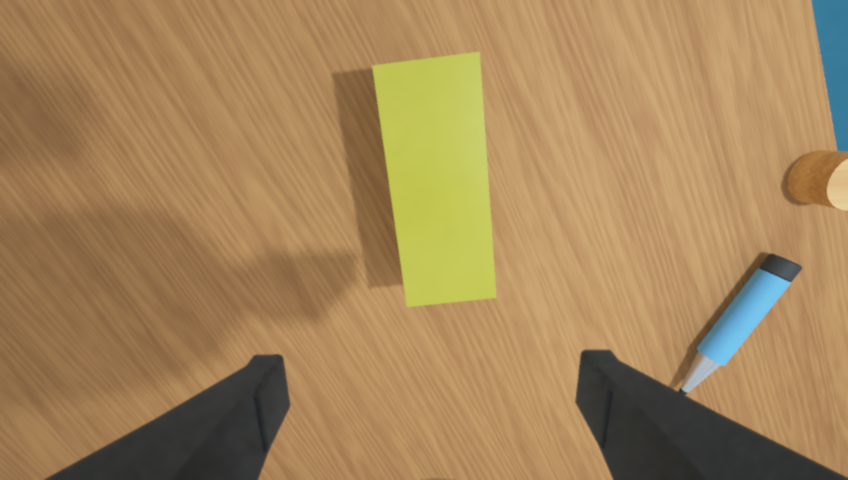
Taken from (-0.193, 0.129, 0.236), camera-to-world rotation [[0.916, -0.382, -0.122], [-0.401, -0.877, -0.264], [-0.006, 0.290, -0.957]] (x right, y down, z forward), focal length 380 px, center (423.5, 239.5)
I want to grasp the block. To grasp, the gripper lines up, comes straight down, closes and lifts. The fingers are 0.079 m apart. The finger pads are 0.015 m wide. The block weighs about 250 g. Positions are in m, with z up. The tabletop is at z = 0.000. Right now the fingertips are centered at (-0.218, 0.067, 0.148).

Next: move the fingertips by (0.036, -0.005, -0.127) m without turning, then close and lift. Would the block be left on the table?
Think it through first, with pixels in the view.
Open fingertips: (420, 227) and (556, 224)
Their height above the table: 0.021 m
Way in: a finger hits the block at (405, 253).
Answer: Yes

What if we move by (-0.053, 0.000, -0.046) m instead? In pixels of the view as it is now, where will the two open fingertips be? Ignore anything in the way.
(213, 352) and (408, 349)

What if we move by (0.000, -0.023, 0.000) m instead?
(327, 443) and (600, 439)
